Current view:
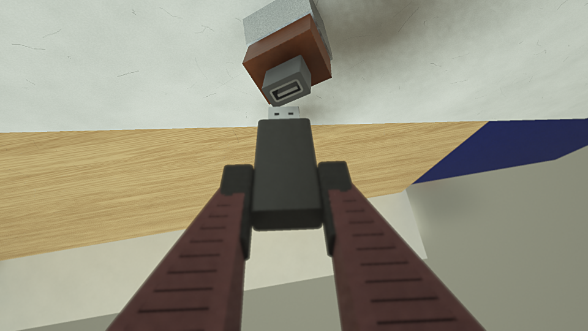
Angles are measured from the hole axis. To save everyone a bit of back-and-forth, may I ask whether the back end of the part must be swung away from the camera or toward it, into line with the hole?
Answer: Away
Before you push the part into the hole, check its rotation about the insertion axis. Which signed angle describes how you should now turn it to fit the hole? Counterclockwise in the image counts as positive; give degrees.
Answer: +27°
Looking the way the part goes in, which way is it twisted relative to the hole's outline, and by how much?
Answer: Clockwise, 27°
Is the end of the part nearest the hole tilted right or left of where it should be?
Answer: left
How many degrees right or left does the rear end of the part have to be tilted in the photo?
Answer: 5° left.
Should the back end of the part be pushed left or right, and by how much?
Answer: Left, 5°
